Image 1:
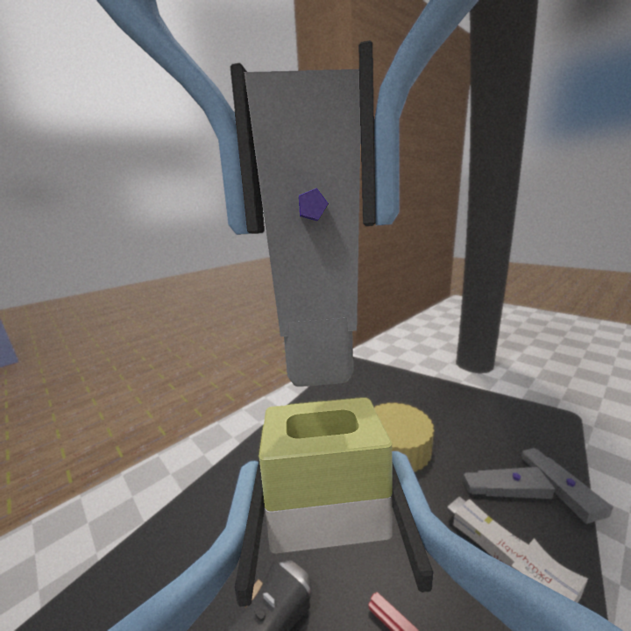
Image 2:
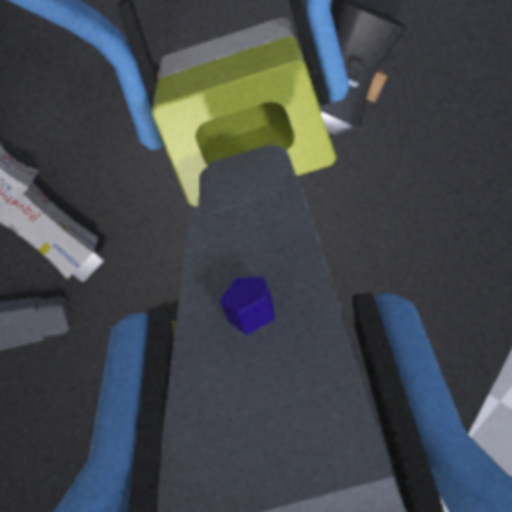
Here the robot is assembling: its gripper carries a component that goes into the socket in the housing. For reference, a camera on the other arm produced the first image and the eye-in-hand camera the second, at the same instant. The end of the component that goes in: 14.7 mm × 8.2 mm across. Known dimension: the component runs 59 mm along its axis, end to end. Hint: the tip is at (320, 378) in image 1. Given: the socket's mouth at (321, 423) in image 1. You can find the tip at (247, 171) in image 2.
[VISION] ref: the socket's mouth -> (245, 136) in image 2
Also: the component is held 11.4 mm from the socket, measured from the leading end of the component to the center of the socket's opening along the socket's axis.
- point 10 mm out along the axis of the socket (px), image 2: (248, 166)
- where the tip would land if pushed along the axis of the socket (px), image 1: (322, 423)
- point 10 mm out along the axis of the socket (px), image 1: (319, 384)
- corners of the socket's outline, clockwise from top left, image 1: (286, 415), (352, 408), (361, 432), (285, 439)
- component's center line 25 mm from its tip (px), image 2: (258, 274)

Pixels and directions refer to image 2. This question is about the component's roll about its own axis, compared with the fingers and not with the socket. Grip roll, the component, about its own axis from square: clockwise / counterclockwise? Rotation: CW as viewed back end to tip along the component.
counterclockwise

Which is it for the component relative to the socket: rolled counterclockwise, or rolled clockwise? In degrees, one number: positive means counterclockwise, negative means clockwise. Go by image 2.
0

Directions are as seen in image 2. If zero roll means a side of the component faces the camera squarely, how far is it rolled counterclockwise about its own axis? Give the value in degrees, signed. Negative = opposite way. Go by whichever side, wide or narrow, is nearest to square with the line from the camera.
13
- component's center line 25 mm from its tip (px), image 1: (313, 267)
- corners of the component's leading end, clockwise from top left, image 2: (203, 164), (277, 141), (290, 177), (217, 200)
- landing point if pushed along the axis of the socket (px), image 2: (243, 137)

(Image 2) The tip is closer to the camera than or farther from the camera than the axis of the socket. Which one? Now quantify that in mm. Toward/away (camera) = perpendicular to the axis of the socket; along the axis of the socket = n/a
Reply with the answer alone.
0.1 mm farther

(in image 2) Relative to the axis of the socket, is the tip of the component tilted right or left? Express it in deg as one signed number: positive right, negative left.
0
